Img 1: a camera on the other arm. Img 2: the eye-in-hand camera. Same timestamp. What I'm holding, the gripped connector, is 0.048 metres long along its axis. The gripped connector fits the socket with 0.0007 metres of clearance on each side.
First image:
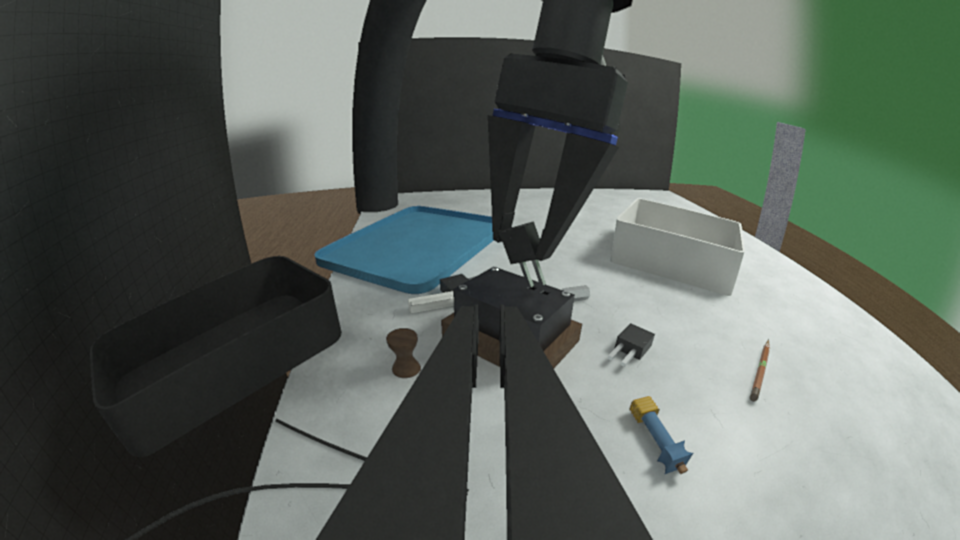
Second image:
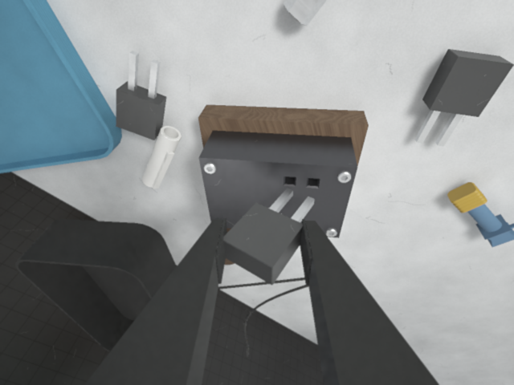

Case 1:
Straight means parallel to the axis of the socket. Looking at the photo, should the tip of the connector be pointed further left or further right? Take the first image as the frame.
It should be pointed further left.
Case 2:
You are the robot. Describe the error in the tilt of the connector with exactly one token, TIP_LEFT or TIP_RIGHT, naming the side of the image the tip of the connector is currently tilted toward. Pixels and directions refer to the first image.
TIP_RIGHT
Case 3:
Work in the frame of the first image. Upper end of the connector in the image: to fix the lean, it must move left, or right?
right
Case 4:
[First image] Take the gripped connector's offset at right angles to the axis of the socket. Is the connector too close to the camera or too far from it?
Too close
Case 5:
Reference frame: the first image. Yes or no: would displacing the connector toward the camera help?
No
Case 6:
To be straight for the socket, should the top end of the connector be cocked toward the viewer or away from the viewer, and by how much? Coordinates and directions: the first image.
Toward the viewer, 13°
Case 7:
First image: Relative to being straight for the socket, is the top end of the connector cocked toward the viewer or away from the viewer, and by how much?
Away from the viewer, 13°
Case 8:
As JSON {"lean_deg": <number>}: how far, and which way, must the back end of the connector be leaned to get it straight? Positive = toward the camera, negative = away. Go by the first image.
{"lean_deg": 13}
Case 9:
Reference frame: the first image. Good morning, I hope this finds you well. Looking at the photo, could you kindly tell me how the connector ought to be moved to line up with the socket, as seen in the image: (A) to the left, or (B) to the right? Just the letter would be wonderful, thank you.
B
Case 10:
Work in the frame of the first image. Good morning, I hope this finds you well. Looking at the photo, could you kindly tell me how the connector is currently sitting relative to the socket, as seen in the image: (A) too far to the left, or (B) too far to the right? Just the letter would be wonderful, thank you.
A
